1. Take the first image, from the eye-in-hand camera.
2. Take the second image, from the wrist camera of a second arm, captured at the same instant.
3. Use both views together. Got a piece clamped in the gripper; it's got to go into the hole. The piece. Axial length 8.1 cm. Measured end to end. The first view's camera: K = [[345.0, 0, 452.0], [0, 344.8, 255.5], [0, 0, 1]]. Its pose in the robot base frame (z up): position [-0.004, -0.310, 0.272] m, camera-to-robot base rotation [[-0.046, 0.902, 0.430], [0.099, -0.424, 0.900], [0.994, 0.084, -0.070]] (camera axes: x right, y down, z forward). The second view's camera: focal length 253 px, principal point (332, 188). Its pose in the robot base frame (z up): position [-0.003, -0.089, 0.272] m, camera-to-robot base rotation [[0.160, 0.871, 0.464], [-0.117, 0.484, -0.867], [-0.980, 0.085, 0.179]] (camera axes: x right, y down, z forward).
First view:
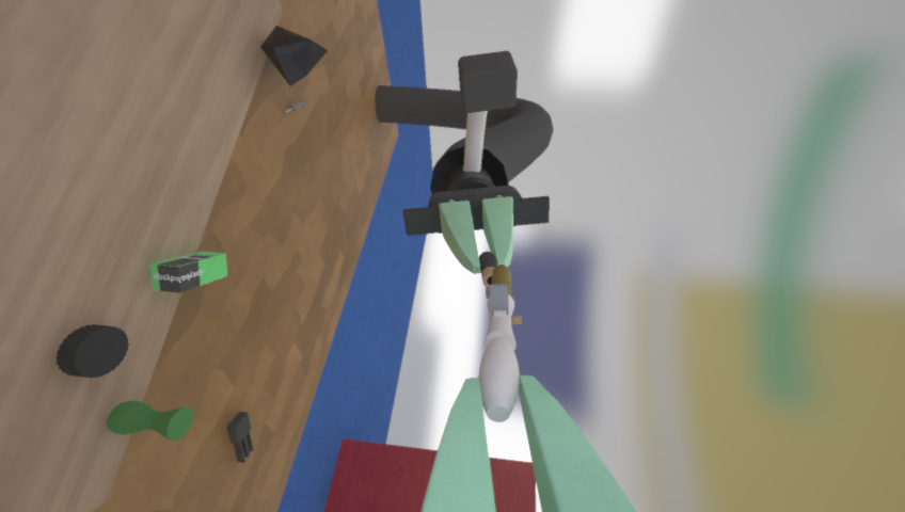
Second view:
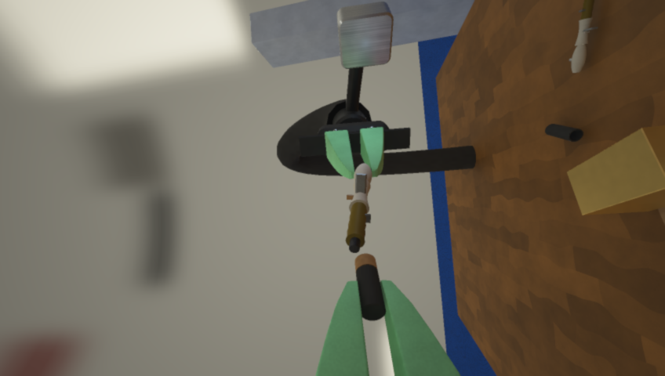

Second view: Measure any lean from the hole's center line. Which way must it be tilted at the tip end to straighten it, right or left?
right
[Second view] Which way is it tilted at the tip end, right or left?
left
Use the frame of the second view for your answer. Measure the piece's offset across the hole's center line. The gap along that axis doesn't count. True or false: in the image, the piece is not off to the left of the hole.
False
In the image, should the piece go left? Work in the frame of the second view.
No
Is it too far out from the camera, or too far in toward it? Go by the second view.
Too far in toward the camera, 6.9 mm.
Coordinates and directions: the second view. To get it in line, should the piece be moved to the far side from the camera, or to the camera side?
To the far side from the camera, 6.9 mm.
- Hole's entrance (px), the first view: (492, 280)
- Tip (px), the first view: (501, 268)
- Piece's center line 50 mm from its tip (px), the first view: (499, 337)
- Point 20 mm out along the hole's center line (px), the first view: (497, 304)
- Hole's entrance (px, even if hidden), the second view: (365, 261)
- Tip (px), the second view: (354, 249)
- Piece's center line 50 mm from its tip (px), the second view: (361, 189)
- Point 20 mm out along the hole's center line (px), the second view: (360, 231)
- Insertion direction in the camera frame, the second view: [0.00, 0.47, -0.88]
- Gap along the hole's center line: 0.5 mm
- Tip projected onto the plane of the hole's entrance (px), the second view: (354, 250)
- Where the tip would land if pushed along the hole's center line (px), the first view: (501, 268)
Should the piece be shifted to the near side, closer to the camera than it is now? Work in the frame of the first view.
No
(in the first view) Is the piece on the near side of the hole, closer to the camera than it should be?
Yes
